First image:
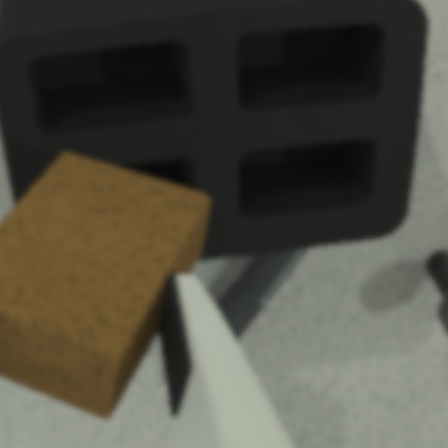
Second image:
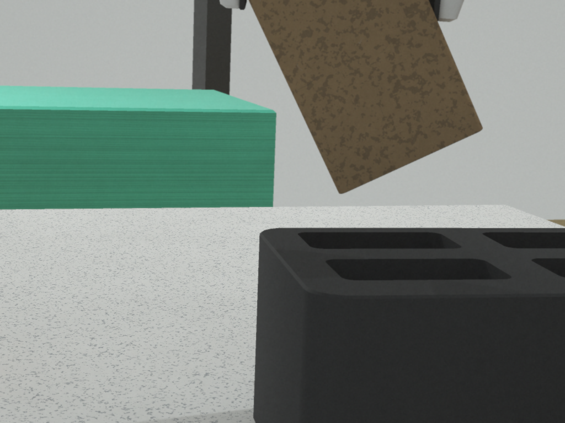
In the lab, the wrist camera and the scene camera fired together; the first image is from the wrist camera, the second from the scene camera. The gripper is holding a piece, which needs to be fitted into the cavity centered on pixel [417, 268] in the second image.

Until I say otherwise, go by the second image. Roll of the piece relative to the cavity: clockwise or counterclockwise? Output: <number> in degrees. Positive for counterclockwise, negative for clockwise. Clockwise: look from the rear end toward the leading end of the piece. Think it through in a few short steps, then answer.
Across its leading end, its midline runs from [336, 186] to [476, 122]
Matched to the cavity, that would run from [338, 189] to [473, 120]
So it's rolled about 10° clockwise
Answer: -10

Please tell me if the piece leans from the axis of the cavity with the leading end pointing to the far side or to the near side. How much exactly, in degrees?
far side, 9 degrees

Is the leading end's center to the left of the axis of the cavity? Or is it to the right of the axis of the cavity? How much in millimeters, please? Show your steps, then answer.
Leading end at [406, 154], cavity at [417, 268]
Gap along the axis ≈ 23.5 mm
Pushed straight in, it lands at [400, 255]
Its miss has a component of 17.2 px left
Scale that way ≈ 4.47 px/mm
Offset = 17.2 / 4.47 = 3.8 mm
Answer: left, 3.8 mm

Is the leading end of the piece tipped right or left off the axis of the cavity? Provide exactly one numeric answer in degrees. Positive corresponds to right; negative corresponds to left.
26

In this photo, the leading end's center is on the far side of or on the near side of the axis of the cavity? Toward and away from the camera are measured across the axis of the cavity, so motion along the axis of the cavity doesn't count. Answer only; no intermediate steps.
far side

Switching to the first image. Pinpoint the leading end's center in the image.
[131, 204]

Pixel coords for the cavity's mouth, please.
[124, 199]

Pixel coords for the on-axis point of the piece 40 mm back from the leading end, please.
[49, 320]

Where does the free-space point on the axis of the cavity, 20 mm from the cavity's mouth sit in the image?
[132, 245]

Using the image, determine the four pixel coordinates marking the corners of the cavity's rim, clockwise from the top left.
[45, 174], [196, 156], [198, 223], [56, 240]

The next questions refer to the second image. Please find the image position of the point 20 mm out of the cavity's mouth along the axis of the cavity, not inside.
[422, 178]

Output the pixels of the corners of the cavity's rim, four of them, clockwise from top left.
[322, 259], [482, 258], [516, 279], [344, 280]

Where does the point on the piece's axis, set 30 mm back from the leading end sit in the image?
[352, 34]

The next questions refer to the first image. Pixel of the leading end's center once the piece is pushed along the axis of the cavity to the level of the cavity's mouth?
[121, 153]
